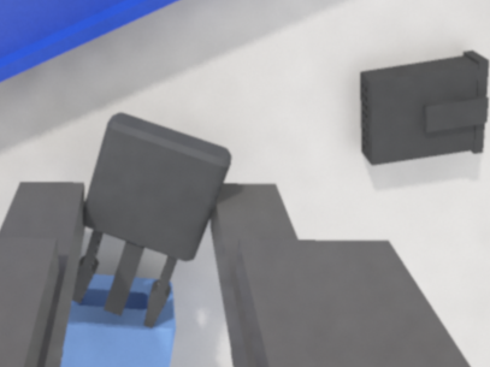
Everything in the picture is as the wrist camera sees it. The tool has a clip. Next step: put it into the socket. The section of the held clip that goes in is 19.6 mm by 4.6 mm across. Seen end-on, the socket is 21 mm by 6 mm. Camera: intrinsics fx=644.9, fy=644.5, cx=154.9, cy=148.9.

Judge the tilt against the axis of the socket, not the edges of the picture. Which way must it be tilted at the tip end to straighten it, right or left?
right

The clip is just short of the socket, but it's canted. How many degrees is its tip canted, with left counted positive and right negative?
+10°

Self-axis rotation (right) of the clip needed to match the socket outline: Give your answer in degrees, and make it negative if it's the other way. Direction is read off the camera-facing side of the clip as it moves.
+11

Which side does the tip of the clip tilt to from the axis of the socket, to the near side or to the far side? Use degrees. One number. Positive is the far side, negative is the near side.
0

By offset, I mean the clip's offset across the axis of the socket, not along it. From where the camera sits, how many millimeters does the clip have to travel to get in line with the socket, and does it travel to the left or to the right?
3.2 mm, to the left

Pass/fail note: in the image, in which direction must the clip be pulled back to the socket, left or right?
Left

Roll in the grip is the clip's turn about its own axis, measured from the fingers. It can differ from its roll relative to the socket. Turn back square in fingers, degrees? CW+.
-10°

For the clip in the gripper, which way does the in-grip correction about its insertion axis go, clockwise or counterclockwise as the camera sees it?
counterclockwise

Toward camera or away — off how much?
5.1 mm toward the camera.

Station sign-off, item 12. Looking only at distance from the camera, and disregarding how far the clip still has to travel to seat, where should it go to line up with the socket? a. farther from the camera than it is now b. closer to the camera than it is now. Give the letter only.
a

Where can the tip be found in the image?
(114, 308)

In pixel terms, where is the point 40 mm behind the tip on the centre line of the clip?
(169, 141)

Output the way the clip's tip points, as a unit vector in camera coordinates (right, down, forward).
[-0.28, 0.87, 0.41]

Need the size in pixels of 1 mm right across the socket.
4.6

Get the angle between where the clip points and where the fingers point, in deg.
88 degrees

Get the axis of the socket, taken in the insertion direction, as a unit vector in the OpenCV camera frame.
[-0.11, 0.90, 0.42]

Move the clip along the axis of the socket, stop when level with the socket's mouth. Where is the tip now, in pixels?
(113, 314)

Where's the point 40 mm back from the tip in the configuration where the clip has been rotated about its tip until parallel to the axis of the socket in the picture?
(132, 134)

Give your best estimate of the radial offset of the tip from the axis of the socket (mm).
6.0 mm
